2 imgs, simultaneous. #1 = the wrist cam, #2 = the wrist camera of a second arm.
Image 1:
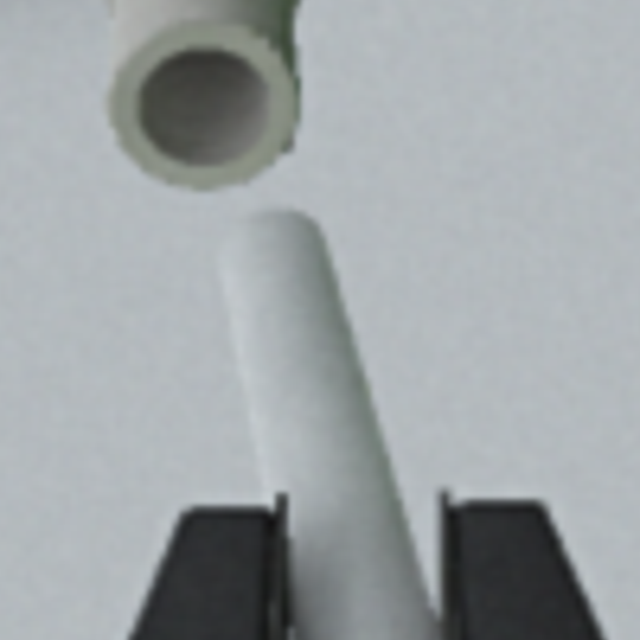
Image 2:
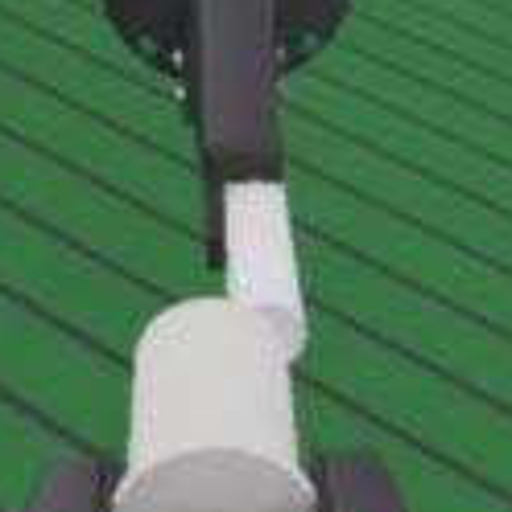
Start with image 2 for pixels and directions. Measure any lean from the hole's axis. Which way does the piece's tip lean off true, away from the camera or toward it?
Toward
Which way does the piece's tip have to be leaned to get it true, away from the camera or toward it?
Away
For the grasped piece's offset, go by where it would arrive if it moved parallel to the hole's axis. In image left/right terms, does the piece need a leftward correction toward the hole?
Yes
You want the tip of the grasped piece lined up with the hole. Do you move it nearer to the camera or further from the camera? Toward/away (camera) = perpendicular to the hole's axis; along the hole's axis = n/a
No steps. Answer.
Nearer
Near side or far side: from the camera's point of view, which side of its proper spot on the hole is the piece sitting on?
Far side
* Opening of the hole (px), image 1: [204, 107]
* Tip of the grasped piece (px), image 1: [273, 254]
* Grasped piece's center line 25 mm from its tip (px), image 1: [312, 415]
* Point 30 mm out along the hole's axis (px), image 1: [205, 273]
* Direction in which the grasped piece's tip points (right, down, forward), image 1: [-0.19, -0.41, 0.89]
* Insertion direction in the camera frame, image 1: [-0.10, -0.42, 0.90]
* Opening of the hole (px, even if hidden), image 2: [211, 361]
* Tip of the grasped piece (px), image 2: [268, 335]
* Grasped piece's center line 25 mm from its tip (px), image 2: [260, 260]
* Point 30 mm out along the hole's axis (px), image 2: [208, 244]
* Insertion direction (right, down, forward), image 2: [0.03, 0.41, -0.91]
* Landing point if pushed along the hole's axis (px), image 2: [274, 398]
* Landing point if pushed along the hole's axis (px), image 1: [268, 177]
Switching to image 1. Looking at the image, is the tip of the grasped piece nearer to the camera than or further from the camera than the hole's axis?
Further
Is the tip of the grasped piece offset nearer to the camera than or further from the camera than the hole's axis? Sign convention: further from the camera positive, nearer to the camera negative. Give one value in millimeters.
8
